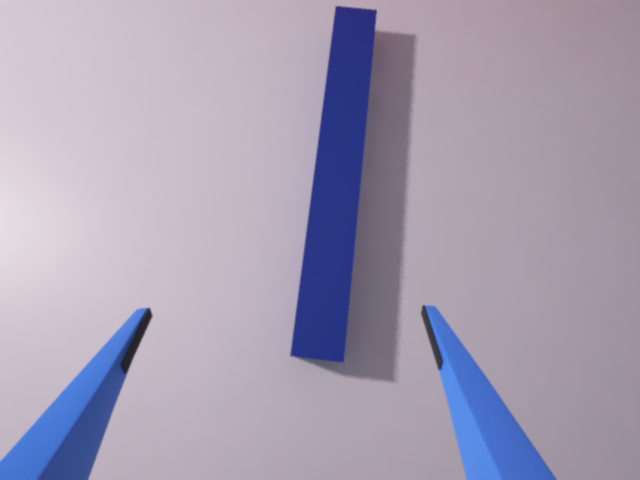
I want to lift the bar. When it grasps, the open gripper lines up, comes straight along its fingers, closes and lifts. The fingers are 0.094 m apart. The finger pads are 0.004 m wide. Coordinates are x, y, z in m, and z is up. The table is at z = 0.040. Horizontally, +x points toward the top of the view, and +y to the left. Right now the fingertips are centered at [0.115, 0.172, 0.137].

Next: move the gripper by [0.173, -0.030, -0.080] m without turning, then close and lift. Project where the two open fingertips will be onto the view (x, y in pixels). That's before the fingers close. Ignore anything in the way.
[274, 57] and [418, 56]

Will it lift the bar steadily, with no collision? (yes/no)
yes

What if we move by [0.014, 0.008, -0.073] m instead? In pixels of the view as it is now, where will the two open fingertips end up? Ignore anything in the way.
[192, 300] and [370, 298]

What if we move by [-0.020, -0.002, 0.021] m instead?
[122, 373] and [450, 369]
